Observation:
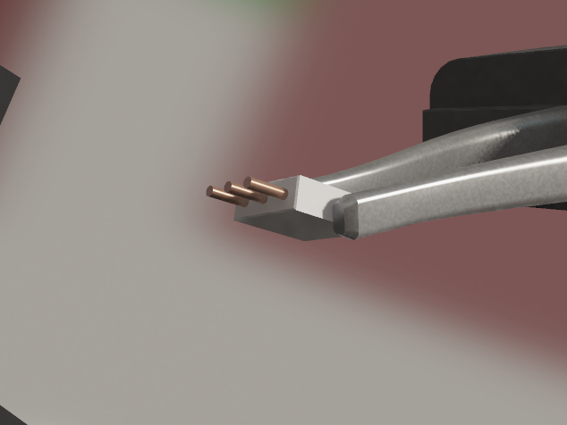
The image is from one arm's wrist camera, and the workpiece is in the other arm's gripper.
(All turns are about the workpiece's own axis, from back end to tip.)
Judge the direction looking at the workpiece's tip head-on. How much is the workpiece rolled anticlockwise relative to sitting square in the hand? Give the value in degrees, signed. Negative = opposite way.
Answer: +12
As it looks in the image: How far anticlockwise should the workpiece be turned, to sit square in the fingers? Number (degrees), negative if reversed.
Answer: -12
